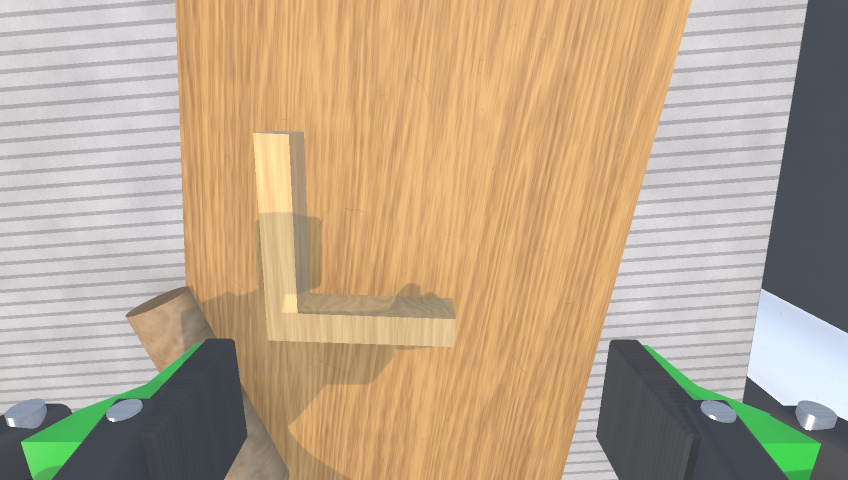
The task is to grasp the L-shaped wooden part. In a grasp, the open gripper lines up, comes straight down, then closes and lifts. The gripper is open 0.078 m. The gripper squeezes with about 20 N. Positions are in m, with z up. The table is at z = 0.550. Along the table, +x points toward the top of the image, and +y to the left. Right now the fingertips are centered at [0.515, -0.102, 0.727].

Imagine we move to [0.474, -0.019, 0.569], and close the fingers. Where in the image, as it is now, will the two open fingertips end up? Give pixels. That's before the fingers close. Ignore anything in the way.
[220, 284] and [350, 285]

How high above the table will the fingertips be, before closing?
0.019 m

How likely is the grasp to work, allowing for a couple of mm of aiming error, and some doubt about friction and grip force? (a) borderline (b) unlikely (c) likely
c

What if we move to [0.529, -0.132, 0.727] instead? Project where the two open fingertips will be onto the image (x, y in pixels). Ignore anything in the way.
[379, 333] and [753, 334]

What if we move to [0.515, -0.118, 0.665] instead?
[358, 280] and [577, 281]

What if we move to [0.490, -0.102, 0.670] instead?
[314, 352] and [530, 353]
